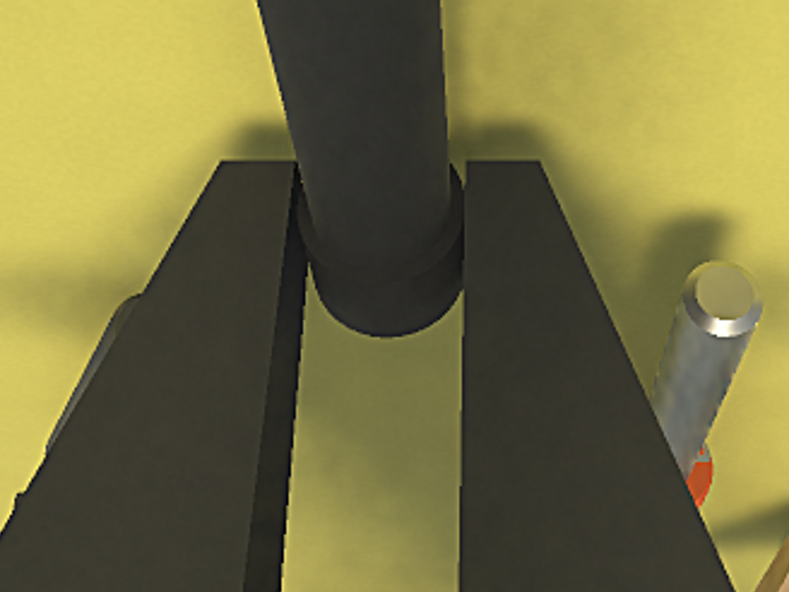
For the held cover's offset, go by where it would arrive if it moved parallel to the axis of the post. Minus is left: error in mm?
-34.6 mm
